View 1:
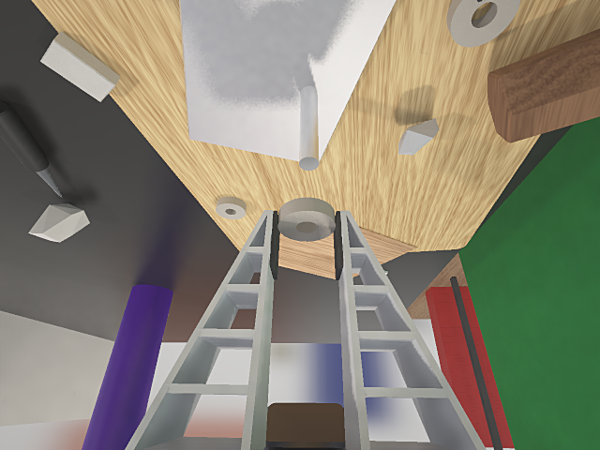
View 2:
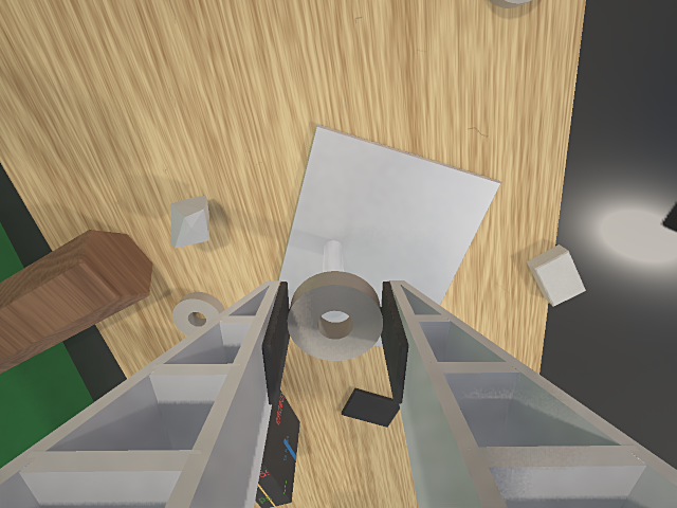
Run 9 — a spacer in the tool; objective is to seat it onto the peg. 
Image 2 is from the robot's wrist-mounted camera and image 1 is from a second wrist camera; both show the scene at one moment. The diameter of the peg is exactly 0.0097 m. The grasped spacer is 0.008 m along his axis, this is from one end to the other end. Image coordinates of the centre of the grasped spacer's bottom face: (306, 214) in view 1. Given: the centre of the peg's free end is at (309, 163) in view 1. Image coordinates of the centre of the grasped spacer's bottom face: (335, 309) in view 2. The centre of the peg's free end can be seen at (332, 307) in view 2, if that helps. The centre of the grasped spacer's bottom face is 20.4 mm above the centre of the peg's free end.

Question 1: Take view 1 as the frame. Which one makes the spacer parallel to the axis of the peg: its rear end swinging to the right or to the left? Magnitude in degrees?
left, 1°

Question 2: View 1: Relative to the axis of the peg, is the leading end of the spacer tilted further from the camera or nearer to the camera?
further

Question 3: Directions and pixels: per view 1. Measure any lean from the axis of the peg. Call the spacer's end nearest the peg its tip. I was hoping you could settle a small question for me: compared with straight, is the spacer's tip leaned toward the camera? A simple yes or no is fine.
No

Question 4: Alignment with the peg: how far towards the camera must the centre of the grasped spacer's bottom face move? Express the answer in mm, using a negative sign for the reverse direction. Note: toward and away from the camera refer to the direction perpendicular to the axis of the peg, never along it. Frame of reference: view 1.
13.1

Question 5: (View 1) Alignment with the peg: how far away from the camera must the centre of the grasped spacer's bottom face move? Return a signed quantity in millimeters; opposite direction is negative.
-13.1
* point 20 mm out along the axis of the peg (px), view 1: (309, 197)
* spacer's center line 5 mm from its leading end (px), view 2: (335, 319)
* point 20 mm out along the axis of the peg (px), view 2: (332, 342)
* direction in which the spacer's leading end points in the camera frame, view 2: [0.00, -0.45, 0.89]
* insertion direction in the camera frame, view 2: [-0.01, -0.42, 0.91]
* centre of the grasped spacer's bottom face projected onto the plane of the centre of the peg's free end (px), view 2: (335, 276)
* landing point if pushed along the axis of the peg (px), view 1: (306, 181)

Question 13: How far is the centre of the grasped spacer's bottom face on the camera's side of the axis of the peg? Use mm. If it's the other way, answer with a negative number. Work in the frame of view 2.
13.1

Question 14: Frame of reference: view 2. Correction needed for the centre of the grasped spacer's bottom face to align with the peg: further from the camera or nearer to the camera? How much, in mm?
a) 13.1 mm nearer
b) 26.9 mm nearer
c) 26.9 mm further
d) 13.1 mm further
d
